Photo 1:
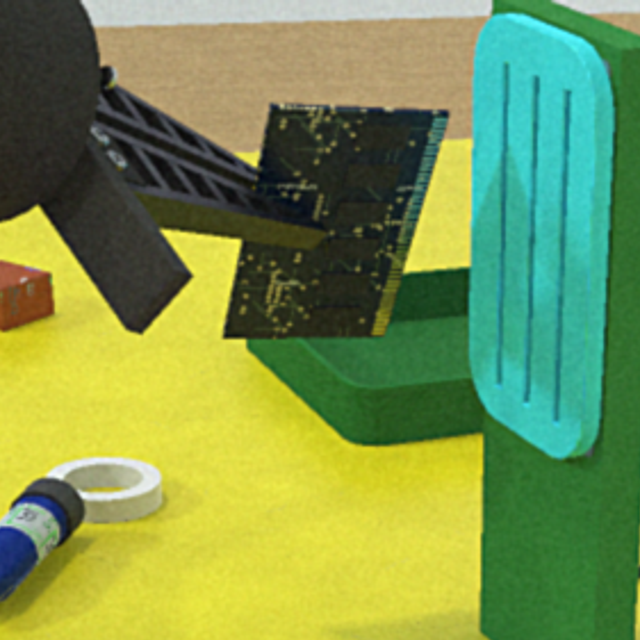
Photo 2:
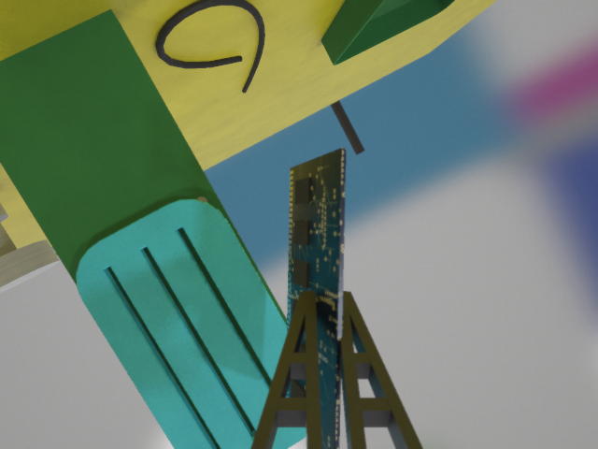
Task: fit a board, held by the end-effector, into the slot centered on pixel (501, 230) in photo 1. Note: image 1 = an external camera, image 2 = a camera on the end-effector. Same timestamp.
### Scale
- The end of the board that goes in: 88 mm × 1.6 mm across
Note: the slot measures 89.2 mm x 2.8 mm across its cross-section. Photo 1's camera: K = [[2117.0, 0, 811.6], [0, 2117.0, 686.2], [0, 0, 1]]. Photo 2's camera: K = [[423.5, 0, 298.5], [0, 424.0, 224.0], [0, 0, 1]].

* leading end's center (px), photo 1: (414, 230)
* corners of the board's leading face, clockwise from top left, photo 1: (447, 116), (448, 120), (385, 332), (384, 328)
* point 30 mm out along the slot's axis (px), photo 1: (401, 241)
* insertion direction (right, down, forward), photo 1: [0.80, -0.21, 0.56]
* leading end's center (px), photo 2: (289, 283)
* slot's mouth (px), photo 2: (234, 325)
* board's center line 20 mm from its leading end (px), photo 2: (307, 292)
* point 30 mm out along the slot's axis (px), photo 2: (234, 349)
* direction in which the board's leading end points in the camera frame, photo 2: [-0.32, -0.01, 0.95]
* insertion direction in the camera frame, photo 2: [-0.15, -0.04, 0.99]
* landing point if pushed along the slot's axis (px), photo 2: (285, 278)
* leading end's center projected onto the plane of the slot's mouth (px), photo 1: (453, 226)
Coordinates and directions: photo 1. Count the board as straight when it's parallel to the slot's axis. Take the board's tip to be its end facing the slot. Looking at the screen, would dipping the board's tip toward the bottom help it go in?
No
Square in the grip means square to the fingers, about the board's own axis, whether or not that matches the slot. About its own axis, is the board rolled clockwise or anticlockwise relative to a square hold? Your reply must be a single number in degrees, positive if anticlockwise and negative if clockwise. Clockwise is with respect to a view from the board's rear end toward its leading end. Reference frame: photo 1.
-1
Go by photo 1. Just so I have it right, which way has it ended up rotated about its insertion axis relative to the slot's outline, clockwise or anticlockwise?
Clockwise
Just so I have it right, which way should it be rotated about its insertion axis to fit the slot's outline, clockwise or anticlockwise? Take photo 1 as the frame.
Anticlockwise
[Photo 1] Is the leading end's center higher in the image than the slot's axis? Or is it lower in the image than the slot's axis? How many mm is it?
higher, 2.6 mm
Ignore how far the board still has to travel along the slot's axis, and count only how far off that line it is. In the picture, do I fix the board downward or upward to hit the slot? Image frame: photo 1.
Fix it downward in the picture.
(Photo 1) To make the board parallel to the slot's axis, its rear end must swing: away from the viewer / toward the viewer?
toward
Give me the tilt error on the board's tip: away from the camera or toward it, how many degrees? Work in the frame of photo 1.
Toward the camera, 8°
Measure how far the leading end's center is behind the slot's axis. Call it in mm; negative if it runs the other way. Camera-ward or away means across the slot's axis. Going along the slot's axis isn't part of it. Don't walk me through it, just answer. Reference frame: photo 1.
27.6
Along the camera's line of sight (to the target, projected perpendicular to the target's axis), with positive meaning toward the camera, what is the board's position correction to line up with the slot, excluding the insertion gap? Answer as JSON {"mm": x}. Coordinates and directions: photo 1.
{"mm": 27.6}
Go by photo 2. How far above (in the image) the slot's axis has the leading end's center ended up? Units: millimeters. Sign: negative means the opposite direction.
18.4
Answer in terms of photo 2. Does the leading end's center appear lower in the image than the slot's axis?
no
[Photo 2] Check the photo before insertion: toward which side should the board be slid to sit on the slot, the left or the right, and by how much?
The left, 20.7 mm
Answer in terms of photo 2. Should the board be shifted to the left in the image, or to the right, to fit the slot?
It should be shifted to the left.
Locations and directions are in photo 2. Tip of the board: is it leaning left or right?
Left.
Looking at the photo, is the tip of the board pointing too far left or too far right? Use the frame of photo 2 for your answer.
It's pointing too far left.
